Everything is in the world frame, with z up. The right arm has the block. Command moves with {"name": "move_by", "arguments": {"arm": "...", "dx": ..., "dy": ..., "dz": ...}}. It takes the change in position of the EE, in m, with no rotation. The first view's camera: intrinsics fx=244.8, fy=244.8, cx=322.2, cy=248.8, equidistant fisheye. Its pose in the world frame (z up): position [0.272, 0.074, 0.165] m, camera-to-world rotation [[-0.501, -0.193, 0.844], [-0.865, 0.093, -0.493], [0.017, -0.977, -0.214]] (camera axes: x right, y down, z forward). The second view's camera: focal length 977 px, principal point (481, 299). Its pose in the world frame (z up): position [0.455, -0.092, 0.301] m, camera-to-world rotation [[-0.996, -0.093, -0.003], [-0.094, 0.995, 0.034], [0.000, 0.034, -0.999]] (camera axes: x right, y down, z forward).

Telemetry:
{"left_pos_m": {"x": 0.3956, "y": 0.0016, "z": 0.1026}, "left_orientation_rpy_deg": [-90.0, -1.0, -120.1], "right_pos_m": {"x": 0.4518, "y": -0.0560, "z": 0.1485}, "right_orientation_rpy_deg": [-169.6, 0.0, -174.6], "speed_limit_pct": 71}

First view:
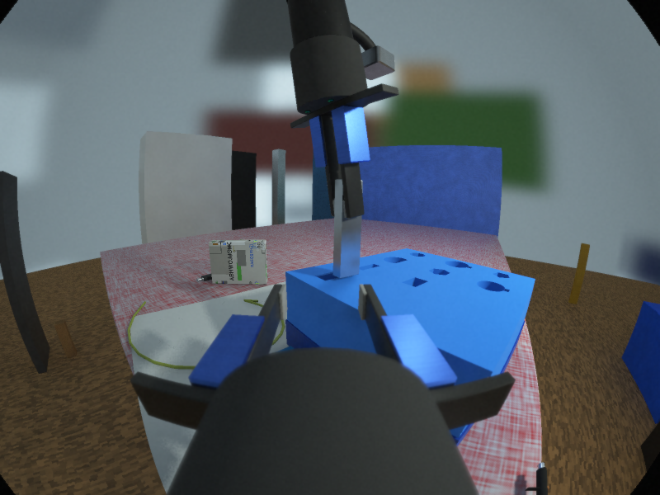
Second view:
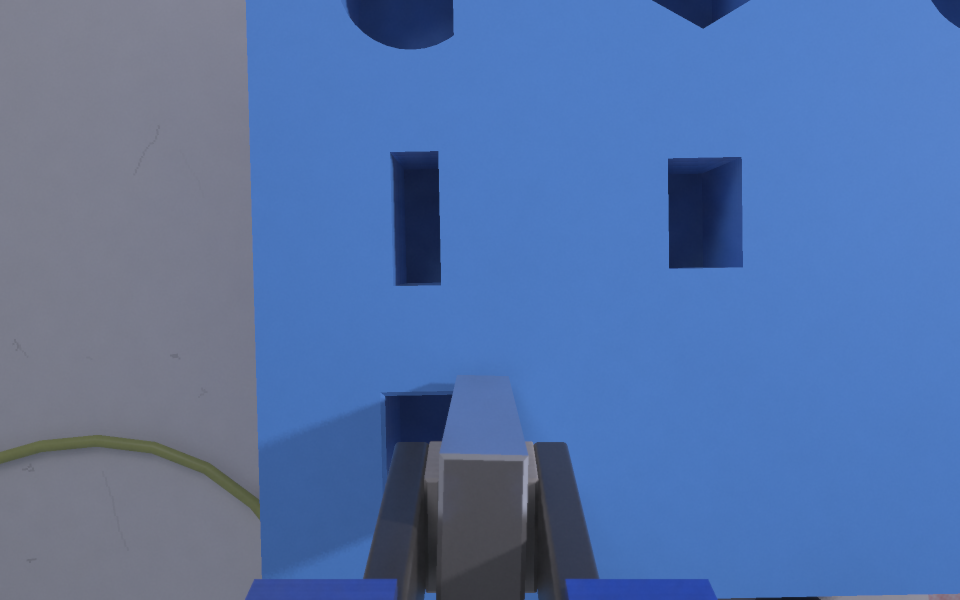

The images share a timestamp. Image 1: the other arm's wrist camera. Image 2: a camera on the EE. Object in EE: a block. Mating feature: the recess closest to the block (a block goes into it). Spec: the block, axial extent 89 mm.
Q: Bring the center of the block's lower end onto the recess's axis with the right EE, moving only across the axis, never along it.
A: {"name": "move_by", "arguments": {"arm": "right", "dx": 0.0125, "dy": 0.0082, "dz": 0.0000}}
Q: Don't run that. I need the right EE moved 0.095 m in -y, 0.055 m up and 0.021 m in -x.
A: {"name": "move_by", "arguments": {"arm": "right", "dx": -0.0210, "dy": -0.0950, "dz": 0.0550}}
